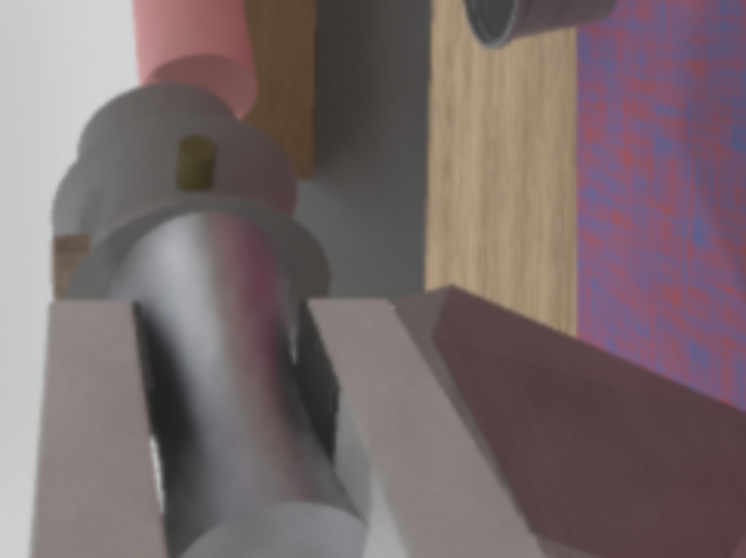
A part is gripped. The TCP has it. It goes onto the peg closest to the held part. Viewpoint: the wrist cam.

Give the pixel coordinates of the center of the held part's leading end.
(159, 146)
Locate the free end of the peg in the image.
(198, 94)
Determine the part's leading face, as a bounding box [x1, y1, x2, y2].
[77, 80, 240, 208]
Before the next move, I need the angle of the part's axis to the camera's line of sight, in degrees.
41.8°
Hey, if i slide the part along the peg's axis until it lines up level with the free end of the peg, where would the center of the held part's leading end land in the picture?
(154, 92)
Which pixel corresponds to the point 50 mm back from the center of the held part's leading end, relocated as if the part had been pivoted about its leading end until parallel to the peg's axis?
(194, 529)
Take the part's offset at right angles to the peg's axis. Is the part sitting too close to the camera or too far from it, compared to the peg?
Too close
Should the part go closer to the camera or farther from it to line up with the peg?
Farther
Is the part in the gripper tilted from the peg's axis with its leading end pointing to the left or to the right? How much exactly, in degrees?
Left, 6.1°
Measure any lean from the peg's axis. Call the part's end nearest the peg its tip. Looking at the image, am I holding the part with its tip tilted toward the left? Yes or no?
Yes
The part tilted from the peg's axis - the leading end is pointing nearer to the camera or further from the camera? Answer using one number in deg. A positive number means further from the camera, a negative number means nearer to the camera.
9.5
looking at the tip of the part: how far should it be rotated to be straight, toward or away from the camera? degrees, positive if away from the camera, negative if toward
-9.5°
